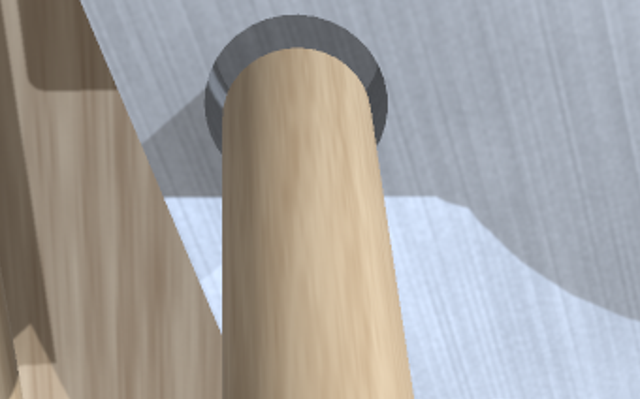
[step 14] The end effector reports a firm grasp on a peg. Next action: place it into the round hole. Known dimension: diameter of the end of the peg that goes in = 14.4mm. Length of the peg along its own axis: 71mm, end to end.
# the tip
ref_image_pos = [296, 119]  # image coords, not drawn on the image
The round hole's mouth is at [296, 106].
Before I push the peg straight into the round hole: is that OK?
Not yet. Swing the peg's tail end 3 degrees left and 4 degrees towards the camera, pivoting on its tip. Then push it straight in.
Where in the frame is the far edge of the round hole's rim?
[294, 192]
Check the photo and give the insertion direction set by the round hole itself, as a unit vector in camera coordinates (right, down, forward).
[-0.01, -0.63, 0.77]
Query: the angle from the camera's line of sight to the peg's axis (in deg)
27
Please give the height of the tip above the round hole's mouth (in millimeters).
2
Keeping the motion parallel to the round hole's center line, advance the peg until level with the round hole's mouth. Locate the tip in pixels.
[297, 109]
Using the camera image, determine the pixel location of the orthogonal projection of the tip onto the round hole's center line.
[296, 116]
